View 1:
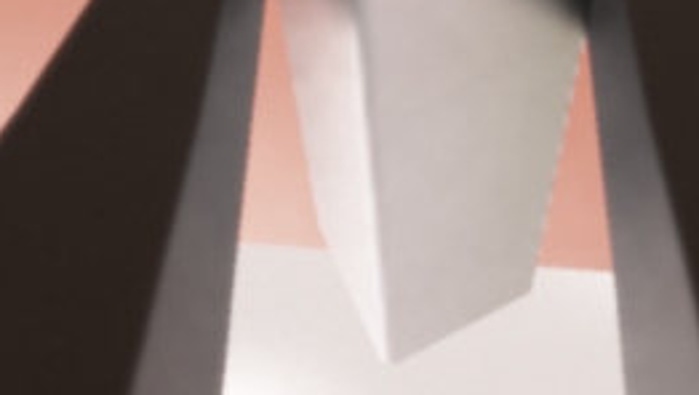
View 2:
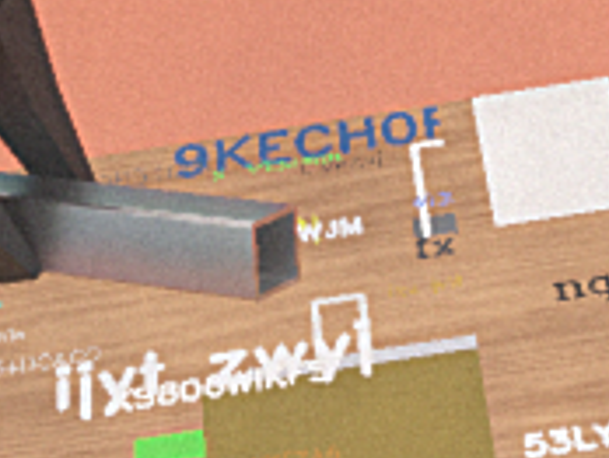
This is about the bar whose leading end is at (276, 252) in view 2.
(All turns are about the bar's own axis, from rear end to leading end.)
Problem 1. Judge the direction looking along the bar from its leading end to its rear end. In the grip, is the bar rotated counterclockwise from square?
No
